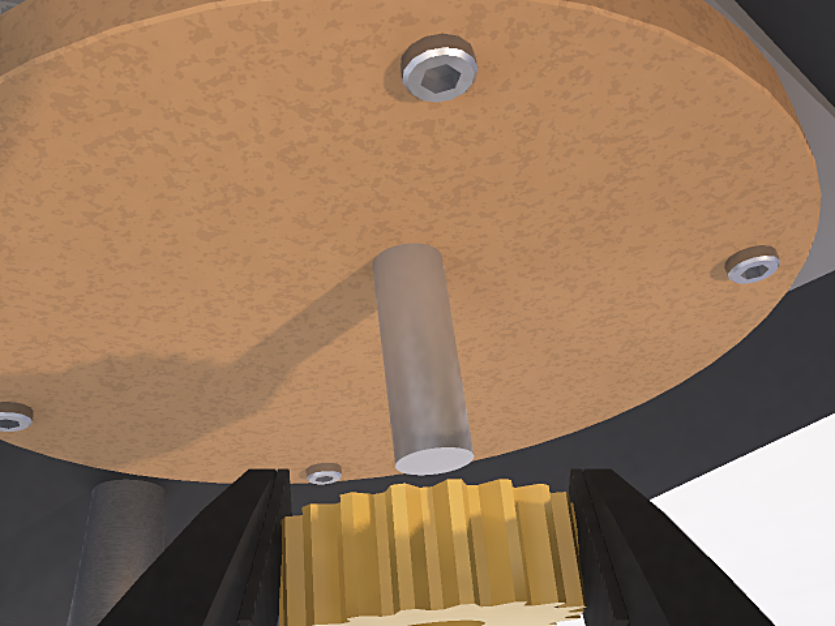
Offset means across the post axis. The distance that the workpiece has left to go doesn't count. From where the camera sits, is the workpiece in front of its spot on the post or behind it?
in front
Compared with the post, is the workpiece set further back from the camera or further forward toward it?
Further forward
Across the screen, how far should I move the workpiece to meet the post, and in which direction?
1.5 mm to the right
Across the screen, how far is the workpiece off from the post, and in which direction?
1.5 mm to the left
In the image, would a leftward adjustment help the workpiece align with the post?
No
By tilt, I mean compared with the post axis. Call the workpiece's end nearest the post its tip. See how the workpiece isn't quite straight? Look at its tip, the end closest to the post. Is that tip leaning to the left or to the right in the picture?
Right
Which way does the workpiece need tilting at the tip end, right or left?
Left
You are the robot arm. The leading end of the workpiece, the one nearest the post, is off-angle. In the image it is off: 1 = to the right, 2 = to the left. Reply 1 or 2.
1
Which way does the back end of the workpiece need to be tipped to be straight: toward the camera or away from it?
The back end needs to be tipped toward the camera.
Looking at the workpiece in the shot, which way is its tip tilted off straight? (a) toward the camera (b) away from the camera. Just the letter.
a
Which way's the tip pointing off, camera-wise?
Toward the camera.
